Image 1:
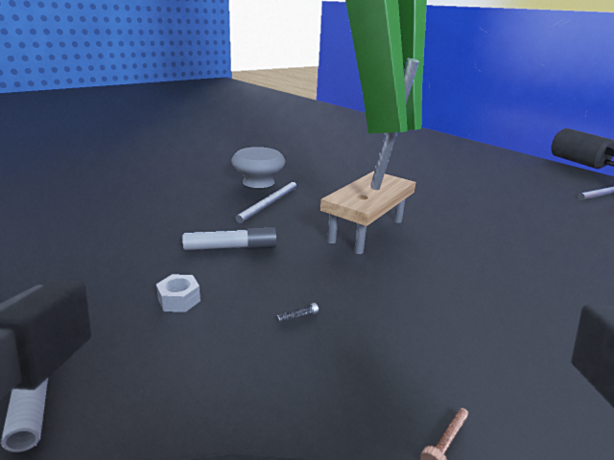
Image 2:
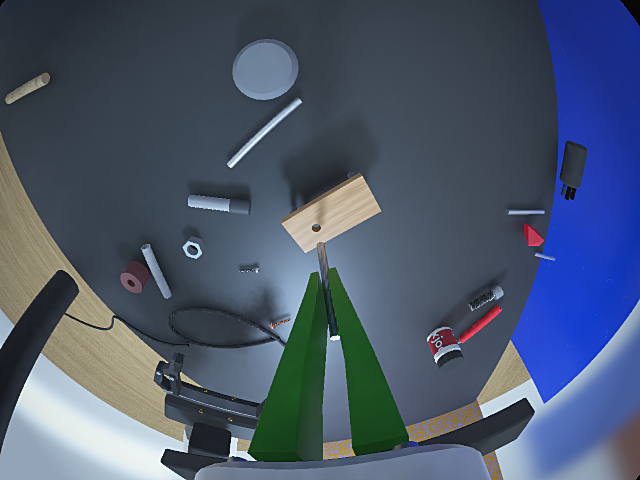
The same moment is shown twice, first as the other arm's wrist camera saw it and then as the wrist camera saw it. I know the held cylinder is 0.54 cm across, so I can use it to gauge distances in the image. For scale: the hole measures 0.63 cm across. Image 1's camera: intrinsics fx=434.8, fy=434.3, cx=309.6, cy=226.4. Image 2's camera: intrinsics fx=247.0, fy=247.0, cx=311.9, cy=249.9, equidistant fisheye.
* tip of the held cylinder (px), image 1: (375, 187)
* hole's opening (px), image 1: (362, 197)
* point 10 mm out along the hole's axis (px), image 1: (364, 180)
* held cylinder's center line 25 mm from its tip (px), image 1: (387, 144)
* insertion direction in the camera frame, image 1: [-0.05, 0.89, 0.45]
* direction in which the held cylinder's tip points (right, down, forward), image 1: [-0.17, 0.80, 0.58]
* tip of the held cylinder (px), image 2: (320, 244)
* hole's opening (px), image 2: (316, 228)
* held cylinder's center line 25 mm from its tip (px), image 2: (325, 274)
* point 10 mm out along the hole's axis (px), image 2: (317, 235)
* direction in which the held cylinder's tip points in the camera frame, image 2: [-0.09, -0.71, 0.70]
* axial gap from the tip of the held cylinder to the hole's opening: 8.7 mm
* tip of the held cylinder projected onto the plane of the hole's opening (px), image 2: (319, 237)
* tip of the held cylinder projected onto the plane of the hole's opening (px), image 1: (373, 202)
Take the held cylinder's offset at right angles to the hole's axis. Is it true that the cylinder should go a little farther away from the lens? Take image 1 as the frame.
Yes
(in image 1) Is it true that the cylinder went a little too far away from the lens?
No
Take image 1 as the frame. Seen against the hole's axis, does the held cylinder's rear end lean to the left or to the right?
right
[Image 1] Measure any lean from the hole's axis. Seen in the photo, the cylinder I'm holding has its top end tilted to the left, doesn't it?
No
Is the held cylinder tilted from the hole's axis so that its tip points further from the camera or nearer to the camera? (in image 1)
further
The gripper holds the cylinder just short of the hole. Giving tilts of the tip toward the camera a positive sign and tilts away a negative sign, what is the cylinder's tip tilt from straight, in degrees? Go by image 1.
-8°
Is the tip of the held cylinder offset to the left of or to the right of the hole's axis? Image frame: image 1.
right
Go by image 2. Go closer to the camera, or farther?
Closer.
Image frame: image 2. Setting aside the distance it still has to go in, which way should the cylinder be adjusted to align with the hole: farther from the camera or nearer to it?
Nearer
